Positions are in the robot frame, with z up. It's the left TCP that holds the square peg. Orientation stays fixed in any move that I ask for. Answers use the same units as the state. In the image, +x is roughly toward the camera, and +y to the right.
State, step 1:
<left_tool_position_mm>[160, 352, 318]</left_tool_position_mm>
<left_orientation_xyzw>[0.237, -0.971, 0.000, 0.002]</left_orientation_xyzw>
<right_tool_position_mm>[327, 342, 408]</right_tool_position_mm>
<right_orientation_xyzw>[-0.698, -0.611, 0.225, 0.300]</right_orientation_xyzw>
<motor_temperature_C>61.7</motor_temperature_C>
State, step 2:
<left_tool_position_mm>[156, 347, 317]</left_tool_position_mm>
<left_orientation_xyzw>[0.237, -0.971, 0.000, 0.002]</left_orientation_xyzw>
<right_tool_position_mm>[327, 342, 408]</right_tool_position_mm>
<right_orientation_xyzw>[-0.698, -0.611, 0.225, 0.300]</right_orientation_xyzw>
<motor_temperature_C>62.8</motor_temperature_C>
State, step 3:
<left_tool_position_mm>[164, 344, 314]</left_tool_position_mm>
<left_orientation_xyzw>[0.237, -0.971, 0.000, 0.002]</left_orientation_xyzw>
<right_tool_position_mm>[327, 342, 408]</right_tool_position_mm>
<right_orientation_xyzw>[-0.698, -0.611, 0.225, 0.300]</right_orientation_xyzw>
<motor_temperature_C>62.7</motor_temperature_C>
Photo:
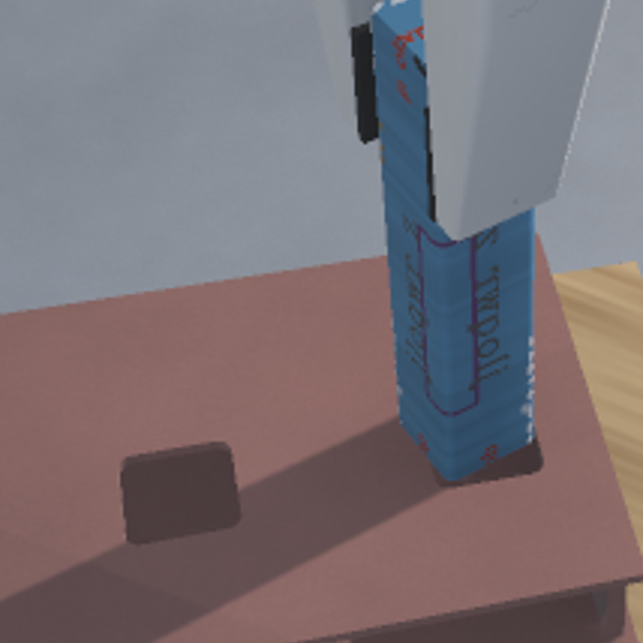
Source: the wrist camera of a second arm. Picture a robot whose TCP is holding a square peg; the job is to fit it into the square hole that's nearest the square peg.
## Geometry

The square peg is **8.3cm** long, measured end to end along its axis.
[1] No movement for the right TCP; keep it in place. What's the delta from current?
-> [0, 0, 0]
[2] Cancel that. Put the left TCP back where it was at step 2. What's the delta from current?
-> [-8, 3, 3]
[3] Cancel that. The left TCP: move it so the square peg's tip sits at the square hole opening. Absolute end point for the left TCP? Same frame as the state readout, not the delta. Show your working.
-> Now at [164, 344, 314]
Move by [2, 2, 0]
x: 164 + 2 = 166
y: 344 + 2 = 346
z: 314 + 0 = 314
Final answer: [166, 346, 314]
